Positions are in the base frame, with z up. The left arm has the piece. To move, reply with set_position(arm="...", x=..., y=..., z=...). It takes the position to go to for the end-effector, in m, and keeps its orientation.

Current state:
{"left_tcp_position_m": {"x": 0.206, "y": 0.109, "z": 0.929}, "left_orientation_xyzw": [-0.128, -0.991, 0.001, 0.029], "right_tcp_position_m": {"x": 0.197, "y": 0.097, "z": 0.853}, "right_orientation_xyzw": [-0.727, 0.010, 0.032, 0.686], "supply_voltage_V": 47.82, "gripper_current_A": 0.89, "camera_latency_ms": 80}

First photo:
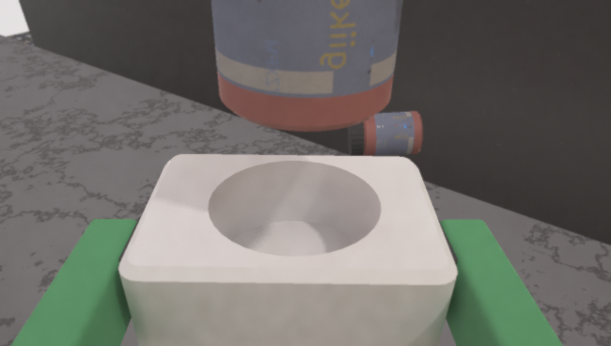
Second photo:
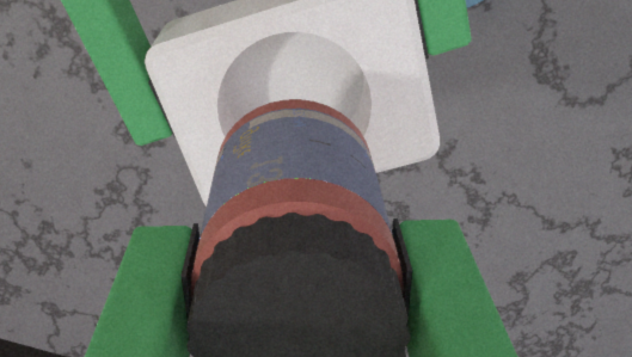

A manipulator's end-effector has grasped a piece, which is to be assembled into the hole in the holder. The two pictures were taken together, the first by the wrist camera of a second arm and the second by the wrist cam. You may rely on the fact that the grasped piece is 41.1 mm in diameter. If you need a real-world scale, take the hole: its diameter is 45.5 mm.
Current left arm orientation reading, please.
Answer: [-0.128, -0.991, 0.001, 0.029]

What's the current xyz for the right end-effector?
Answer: {"x": 0.197, "y": 0.097, "z": 0.853}
